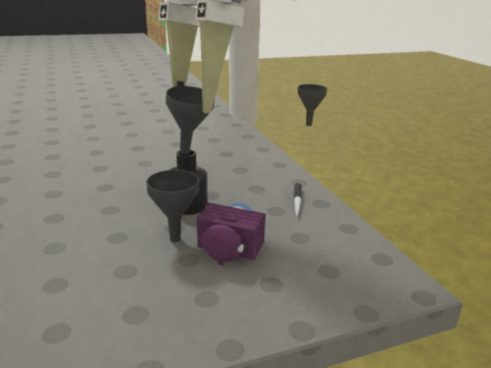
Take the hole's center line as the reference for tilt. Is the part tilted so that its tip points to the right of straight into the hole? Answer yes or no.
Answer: no

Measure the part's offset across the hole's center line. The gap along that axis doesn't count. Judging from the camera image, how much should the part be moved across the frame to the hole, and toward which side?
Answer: 2 mm toward the right

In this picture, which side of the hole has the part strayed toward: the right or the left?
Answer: It has strayed toward the left.

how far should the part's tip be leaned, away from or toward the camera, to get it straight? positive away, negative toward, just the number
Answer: -7°
